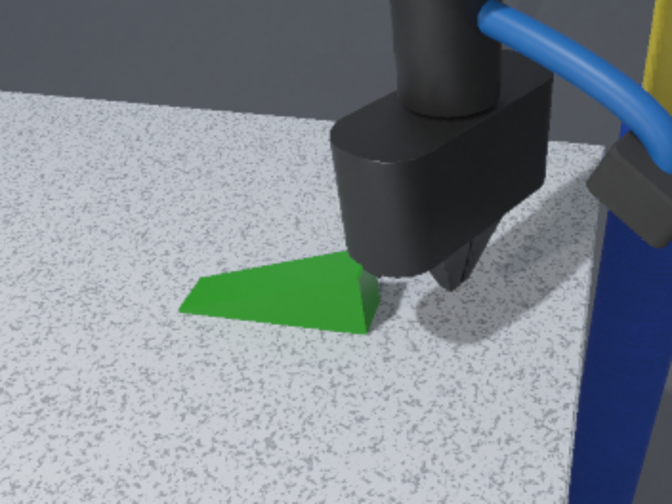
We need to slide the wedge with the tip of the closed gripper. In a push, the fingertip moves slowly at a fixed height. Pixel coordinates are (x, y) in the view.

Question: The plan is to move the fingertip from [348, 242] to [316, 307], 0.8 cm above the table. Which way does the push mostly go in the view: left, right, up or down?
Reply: down

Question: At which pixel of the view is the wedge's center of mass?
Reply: [302, 292]

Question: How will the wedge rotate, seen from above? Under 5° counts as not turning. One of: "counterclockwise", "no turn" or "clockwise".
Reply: clockwise
